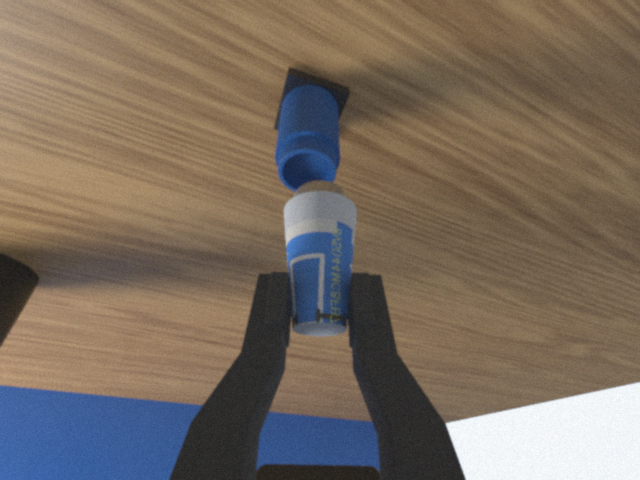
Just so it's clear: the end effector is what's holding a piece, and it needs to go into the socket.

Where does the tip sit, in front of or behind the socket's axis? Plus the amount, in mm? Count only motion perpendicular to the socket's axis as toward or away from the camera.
1.0 mm behind
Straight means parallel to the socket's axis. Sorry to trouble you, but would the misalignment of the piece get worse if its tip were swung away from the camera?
No
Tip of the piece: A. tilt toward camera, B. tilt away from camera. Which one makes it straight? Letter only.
B
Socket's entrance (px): (307, 173)
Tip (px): (320, 196)
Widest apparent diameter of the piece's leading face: 49 px
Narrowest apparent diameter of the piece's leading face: 30 px
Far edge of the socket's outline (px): (306, 191)
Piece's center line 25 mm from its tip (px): (319, 249)
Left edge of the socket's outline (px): (282, 172)
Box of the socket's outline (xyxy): [282, 153, 331, 191]
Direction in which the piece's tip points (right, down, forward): [0.00, -0.87, 0.49]
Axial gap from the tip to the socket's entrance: 12.7 mm
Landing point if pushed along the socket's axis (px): (320, 175)
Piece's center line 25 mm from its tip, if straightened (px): (319, 244)
